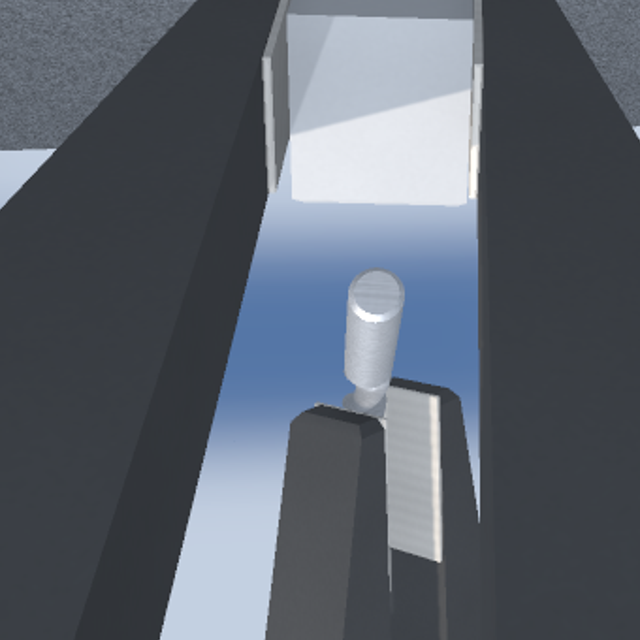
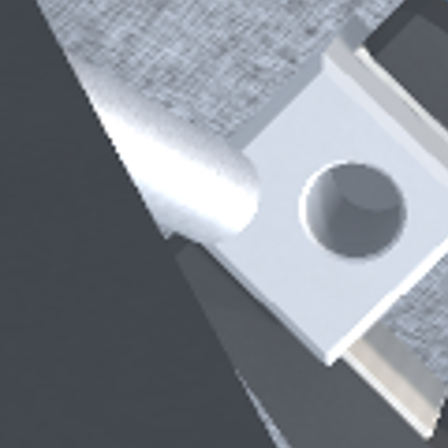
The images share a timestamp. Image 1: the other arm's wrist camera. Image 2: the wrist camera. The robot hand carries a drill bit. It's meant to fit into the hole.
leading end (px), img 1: (376, 292)
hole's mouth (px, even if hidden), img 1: (368, 171)
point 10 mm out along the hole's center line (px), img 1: (368, 238)
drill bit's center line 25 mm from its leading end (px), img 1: (370, 345)
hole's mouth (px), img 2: (352, 211)
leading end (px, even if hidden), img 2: (220, 198)
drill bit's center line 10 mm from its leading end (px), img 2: (156, 162)
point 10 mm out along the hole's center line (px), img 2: (339, 237)
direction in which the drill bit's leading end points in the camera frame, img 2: [0.58, 0.32, 0.75]
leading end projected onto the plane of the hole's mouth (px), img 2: (267, 137)
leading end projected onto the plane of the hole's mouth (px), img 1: (377, 131)
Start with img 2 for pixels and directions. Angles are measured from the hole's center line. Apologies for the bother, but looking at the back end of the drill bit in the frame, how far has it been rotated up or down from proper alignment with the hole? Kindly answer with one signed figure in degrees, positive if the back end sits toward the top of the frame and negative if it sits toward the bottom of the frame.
+26°
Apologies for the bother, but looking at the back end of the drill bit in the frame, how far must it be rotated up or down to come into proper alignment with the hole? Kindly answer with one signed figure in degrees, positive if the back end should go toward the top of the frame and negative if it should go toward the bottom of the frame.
-26°
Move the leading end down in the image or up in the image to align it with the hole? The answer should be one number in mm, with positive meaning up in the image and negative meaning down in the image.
-6.3
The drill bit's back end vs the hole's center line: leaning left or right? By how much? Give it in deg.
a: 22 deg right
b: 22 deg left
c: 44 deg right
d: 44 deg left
b
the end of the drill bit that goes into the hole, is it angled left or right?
right
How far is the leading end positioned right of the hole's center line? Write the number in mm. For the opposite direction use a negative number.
-7.7
